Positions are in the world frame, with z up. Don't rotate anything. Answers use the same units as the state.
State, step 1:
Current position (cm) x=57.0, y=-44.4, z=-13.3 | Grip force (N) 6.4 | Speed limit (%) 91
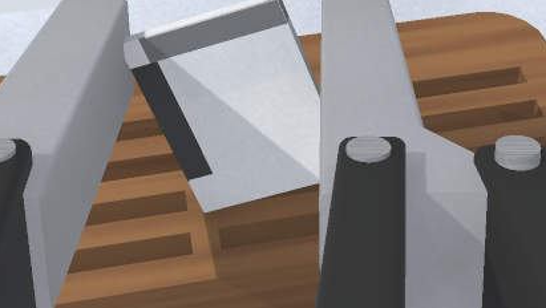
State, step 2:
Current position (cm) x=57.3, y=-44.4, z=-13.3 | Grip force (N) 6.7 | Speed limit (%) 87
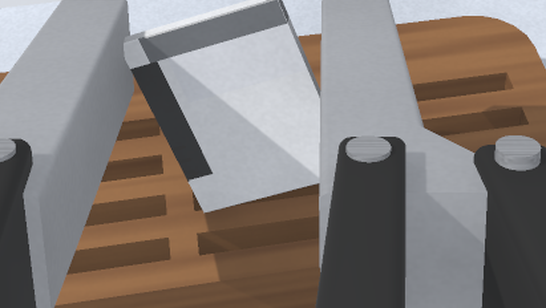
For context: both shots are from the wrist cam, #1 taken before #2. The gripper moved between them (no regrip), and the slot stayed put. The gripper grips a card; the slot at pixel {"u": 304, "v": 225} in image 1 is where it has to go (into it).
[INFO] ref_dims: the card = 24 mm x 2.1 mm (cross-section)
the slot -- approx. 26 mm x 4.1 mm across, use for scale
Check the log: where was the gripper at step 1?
x=57.0, y=-44.4, z=-13.3

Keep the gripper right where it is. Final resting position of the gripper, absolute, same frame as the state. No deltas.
x=57.3, y=-44.4, z=-13.3
